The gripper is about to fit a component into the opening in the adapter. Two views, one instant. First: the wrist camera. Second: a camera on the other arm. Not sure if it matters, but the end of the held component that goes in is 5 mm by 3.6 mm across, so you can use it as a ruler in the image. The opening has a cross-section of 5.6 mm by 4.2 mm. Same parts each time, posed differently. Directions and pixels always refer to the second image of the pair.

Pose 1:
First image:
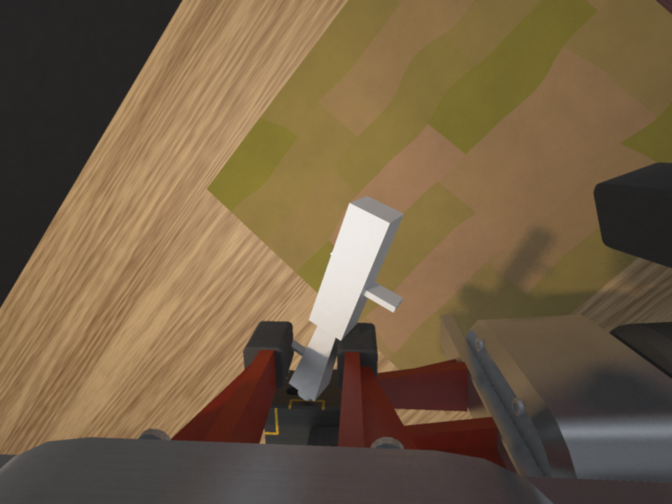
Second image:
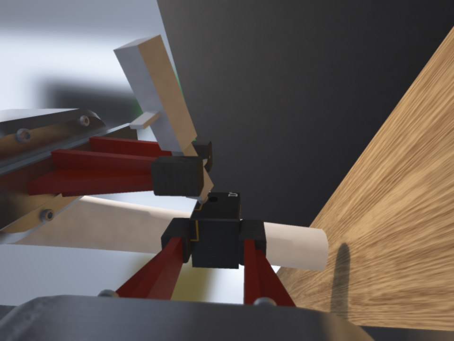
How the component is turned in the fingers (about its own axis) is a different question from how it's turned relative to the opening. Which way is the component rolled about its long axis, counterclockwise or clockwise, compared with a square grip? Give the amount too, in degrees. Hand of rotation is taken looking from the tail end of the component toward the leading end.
Clockwise, 26°
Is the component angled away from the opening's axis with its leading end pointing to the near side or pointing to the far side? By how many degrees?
Far side, 17°
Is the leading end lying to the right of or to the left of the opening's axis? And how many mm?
Left, 4.5 mm
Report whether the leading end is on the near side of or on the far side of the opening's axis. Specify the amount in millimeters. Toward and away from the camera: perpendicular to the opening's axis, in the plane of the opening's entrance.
Near side, 3.4 mm
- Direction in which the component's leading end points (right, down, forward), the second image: [0.24, 0.77, 0.59]
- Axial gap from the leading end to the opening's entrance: 1.6 mm

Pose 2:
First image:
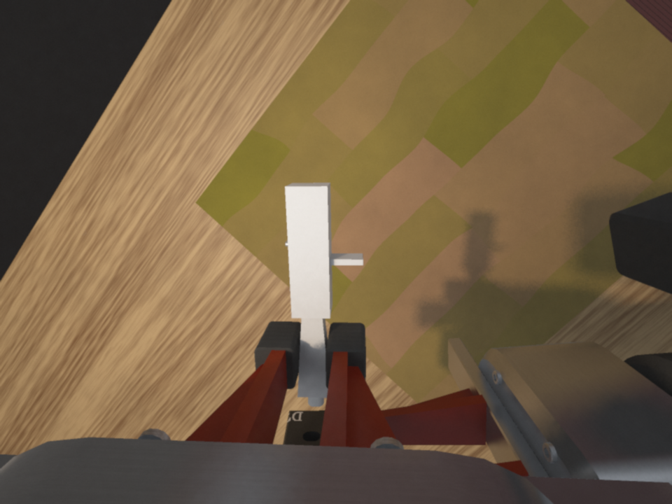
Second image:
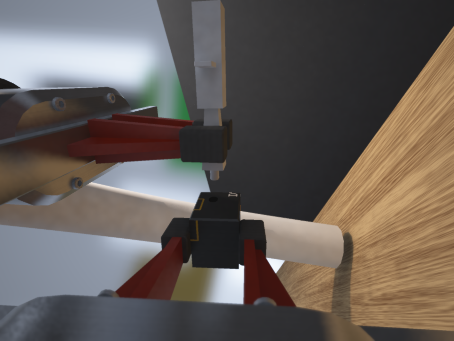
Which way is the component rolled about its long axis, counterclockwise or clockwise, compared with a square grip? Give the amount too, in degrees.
0°
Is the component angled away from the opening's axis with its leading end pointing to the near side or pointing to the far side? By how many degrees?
0°
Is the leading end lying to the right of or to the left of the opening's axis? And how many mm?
Right, 1.0 mm
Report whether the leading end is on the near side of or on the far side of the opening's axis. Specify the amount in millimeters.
Near side, 1.8 mm
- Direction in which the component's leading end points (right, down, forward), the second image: [0.02, 0.94, 0.33]
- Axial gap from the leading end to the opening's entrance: 11.3 mm

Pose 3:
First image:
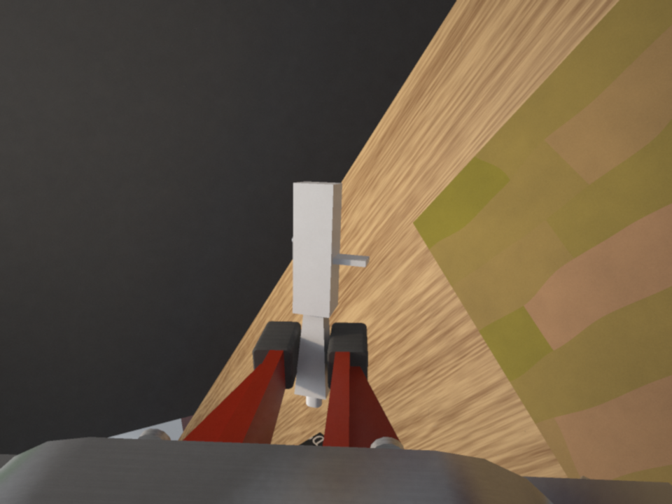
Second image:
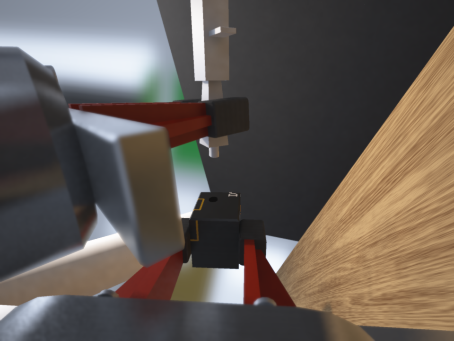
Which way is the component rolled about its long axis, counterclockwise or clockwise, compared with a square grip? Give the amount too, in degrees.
Clockwise, 11°
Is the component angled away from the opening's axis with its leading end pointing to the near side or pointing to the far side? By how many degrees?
0°
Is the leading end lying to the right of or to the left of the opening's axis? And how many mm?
Right, 1.0 mm
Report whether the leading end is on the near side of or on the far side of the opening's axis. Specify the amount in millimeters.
Near side, 1.2 mm
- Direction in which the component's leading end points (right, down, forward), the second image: [0.01, 0.94, 0.34]
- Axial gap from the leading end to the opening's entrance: 21.5 mm

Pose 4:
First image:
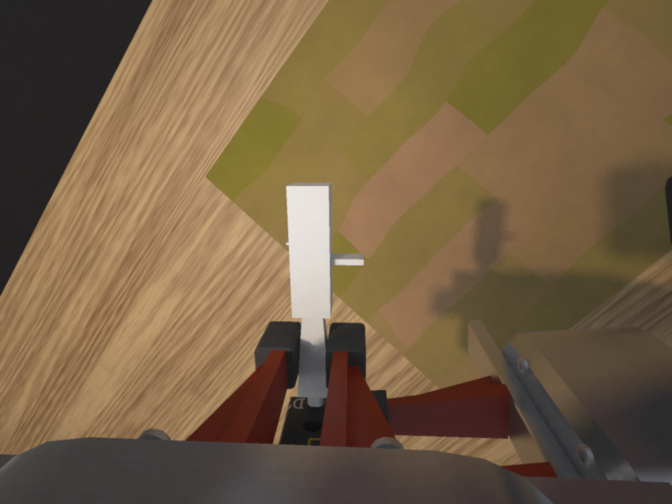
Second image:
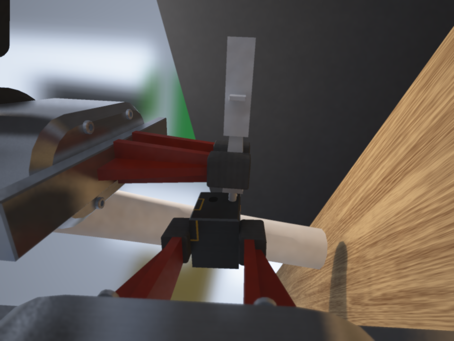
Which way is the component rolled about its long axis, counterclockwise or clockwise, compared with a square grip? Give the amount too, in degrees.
0°
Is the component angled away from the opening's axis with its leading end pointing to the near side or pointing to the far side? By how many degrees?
Far side, 1°
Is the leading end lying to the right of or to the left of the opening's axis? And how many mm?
Right, 9.0 mm
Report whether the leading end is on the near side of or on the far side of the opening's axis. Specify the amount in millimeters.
Near side, 0.9 mm
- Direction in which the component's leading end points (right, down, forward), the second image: [-0.05, 0.93, 0.35]
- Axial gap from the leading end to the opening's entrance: 0.3 mm
